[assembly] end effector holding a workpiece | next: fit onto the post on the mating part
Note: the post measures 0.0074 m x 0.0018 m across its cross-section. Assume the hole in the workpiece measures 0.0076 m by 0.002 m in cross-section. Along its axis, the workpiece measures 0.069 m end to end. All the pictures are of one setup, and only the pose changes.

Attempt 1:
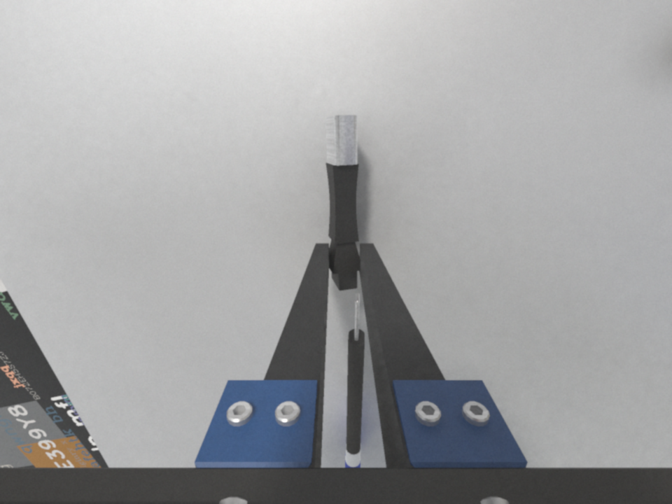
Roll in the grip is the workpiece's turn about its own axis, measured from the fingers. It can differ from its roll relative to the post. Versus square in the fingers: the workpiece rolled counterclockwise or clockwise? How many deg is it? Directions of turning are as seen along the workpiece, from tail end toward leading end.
counterclockwise, 14.7°

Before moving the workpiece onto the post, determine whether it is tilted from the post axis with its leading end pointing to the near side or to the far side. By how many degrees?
near side, 2.1°

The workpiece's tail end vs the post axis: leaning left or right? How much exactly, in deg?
left, 1.6°

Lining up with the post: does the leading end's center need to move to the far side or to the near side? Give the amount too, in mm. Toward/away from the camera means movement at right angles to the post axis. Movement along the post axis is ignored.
near side, 8 mm

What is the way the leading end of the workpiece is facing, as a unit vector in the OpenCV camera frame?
[0.03, 0.94, 0.35]

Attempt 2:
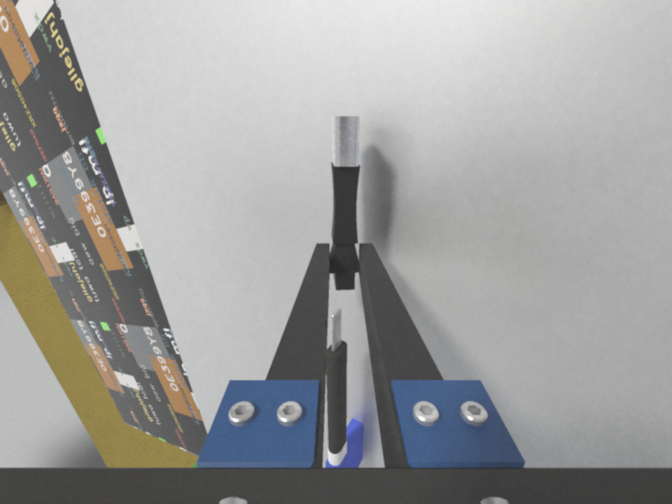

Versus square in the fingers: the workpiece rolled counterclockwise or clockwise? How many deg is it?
counterclockwise, 4.2°

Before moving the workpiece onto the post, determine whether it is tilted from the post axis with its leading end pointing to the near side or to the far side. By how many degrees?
near side, 1.5°

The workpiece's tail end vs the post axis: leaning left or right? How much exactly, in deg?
right, 0.5°

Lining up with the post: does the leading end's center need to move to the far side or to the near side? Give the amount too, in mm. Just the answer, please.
near side, 4 mm

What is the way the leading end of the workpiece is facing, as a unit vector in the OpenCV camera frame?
[0.00, 0.92, 0.38]

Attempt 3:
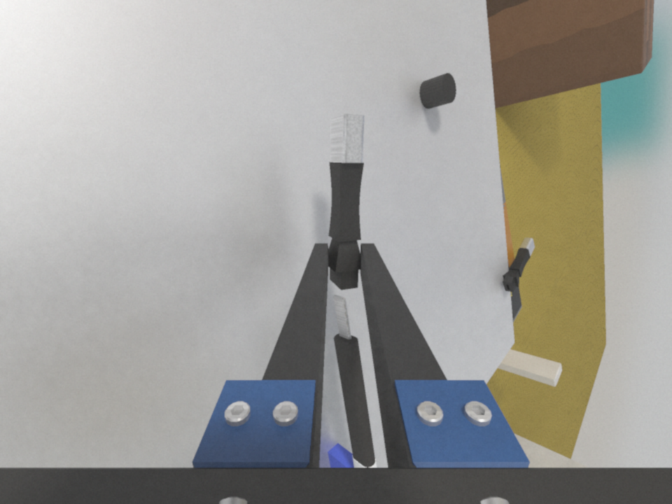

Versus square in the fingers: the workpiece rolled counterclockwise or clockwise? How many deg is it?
counterclockwise, 21.8°

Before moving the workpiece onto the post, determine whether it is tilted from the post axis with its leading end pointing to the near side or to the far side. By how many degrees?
far side, 2.7°

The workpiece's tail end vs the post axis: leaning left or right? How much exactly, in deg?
right, 9.2°

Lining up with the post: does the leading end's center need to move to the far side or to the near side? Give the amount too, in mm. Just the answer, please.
0 mm

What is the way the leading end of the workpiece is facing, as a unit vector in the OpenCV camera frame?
[-0.02, 0.96, 0.27]

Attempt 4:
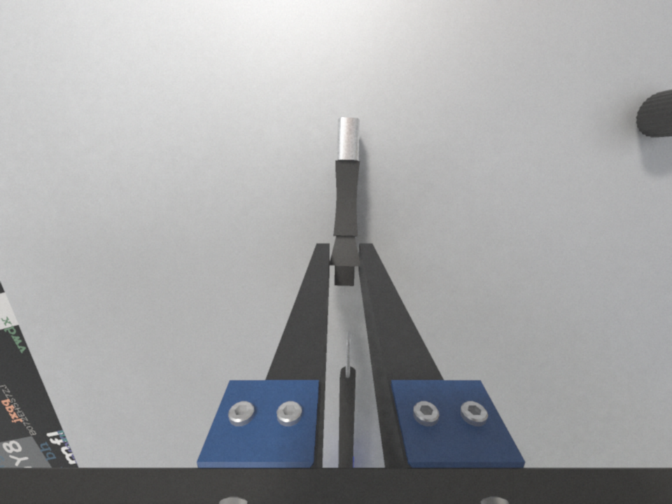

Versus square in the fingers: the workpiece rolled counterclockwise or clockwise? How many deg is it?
counterclockwise, 0.3°

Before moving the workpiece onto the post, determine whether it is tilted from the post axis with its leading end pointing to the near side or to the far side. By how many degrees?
near side, 15.3°

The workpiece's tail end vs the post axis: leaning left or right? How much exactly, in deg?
right, 0.5°

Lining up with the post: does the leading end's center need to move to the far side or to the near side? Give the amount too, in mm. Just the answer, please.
0 mm

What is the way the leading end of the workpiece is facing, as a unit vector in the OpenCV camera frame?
[-0.03, 1.00, 0.01]

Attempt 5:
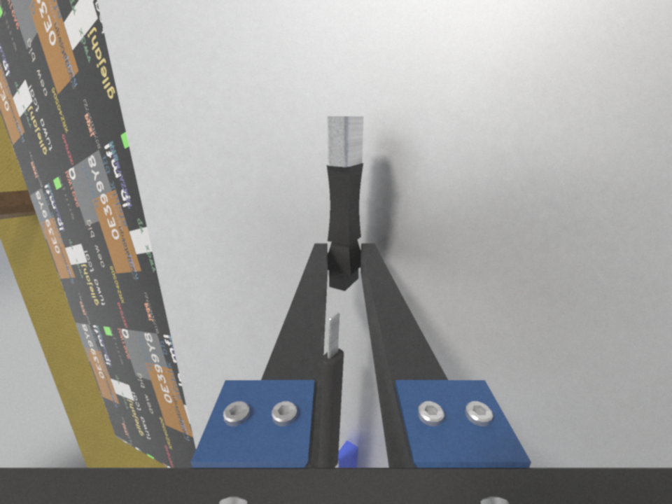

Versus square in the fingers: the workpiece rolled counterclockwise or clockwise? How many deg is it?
clockwise, 28.7°

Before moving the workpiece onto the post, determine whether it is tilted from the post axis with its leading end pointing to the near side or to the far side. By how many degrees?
far side, 3.9°

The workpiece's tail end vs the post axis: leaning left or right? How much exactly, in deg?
left, 2.1°

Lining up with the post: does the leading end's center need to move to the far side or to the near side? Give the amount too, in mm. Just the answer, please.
near side, 8 mm

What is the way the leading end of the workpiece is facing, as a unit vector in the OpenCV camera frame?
[0.00, 0.92, 0.38]

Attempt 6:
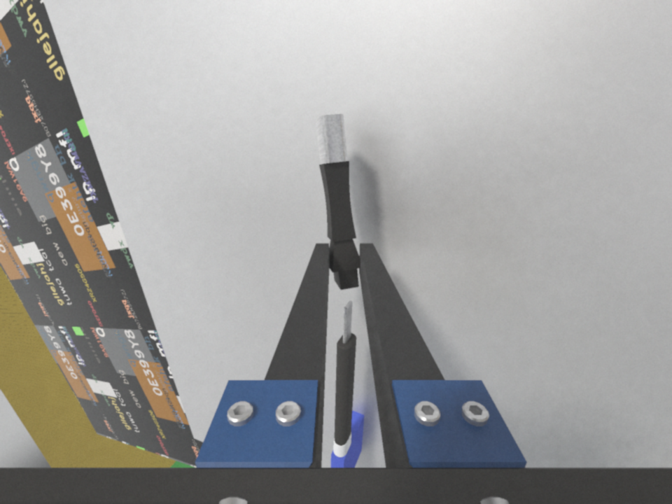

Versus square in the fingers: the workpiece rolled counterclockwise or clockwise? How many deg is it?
counterclockwise, 11.6°

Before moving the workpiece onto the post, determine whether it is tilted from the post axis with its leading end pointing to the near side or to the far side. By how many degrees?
near side, 9.4°

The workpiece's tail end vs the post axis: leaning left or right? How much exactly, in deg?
left, 7.7°

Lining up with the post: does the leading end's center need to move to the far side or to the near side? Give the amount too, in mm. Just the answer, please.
far side, 3 mm

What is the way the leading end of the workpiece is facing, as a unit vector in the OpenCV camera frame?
[0.11, 0.96, 0.24]
